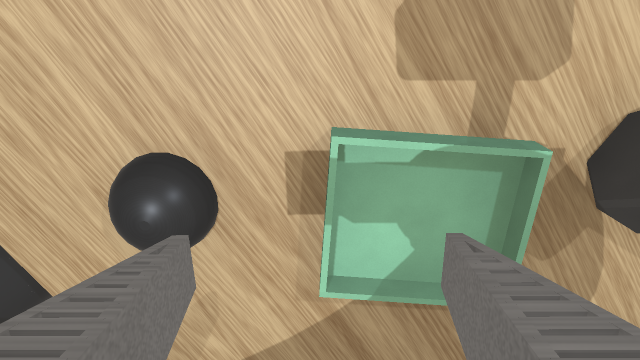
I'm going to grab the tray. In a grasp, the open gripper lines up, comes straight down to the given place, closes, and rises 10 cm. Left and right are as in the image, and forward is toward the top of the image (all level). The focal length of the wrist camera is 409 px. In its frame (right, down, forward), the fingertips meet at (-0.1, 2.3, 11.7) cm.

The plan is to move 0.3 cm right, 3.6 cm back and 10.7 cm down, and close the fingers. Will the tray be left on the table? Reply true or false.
true

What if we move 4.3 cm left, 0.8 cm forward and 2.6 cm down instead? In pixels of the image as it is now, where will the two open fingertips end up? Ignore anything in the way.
(88, 198) and (298, 196)

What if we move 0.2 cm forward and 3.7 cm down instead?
(222, 202) and (417, 201)
